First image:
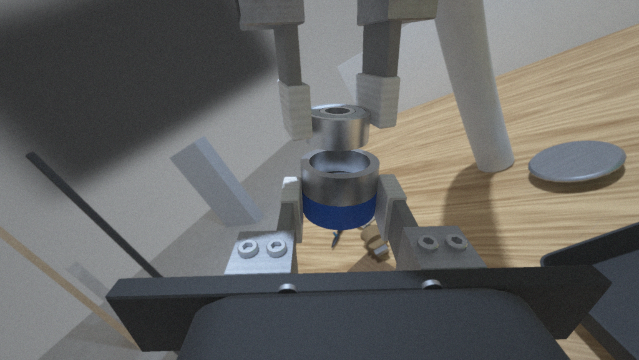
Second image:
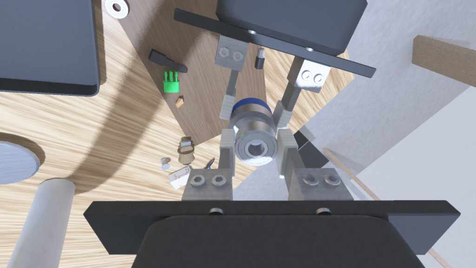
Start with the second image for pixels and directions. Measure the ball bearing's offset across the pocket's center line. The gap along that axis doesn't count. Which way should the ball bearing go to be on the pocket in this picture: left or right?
left
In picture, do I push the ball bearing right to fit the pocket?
No
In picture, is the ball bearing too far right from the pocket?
Yes
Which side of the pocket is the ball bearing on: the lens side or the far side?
the lens side
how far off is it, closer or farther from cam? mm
closer, 2.0 mm
